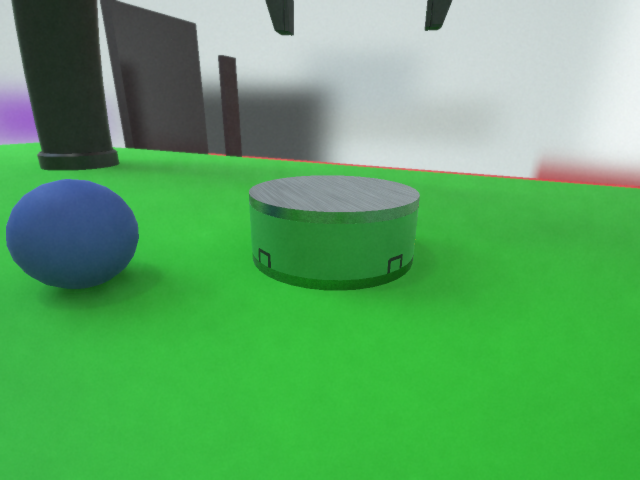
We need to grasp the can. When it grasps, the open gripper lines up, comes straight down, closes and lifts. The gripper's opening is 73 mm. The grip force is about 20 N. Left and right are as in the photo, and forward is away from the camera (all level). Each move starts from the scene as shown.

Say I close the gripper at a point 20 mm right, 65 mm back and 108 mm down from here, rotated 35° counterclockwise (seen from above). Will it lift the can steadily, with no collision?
No.

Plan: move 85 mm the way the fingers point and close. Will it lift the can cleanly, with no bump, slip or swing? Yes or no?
No

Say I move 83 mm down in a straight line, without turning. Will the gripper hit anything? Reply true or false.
false
